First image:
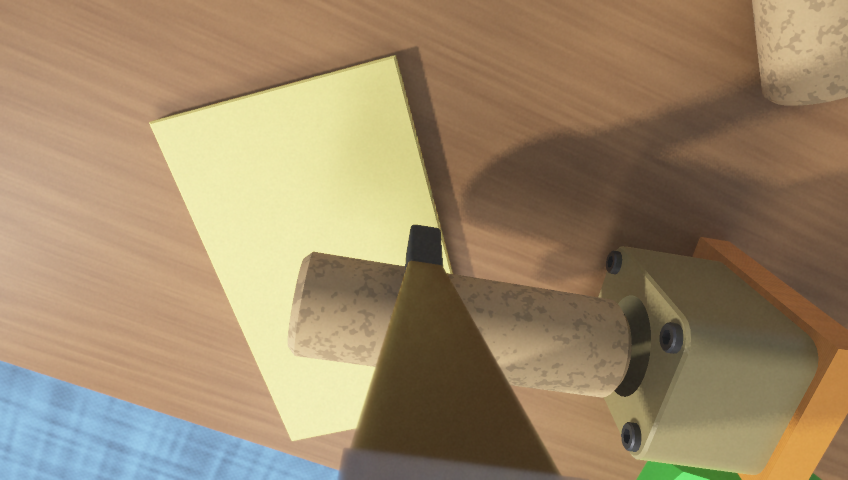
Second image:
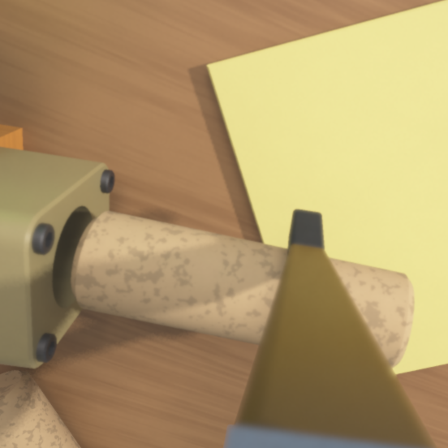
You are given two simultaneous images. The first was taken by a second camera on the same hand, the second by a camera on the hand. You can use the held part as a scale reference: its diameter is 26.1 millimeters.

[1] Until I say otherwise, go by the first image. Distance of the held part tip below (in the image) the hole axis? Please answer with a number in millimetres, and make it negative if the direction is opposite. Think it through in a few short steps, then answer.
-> Leading end at [609, 348], hole at [625, 345]
Gap along the axis ≈ 4.6 mm
Pushed straight in, it lands at [626, 350]
Its miss has a component of 5.4 px down in the image
Scale that way ≈ 3.75 px/mm
Offset = 5.4 / 3.75 = 1.4 mm
Answer: 1.4
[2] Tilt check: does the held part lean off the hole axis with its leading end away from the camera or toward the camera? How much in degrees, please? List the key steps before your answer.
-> If it were straight, the held part would be seen about 66° from end-on
It's seen about 62° from end-on
Its tail end leans 66 - 62 = 4° toward the camera, so its leading end points away from the camera
Answer: away, 4 degrees
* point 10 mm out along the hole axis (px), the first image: [590, 339]
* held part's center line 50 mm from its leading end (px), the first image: [427, 321]
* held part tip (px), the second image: [91, 258]
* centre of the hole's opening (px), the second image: [74, 256]
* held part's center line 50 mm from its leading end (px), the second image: [278, 297]
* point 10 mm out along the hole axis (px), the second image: [113, 262]
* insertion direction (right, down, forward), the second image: [-0.99, -0.15, -0.07]
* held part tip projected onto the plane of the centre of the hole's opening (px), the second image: [73, 255]
